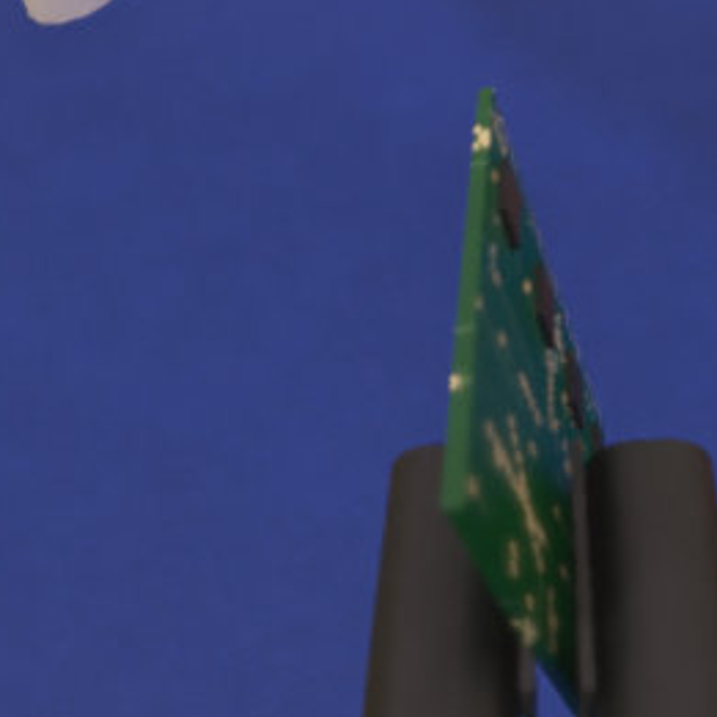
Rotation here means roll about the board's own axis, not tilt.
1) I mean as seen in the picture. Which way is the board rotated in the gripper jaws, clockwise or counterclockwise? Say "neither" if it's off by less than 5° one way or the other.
counterclockwise
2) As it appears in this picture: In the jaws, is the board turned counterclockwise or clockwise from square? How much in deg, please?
13.4° counterclockwise
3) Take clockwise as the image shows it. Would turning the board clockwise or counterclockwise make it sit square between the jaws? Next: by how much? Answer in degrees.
13.4° clockwise
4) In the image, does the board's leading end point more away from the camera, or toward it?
away
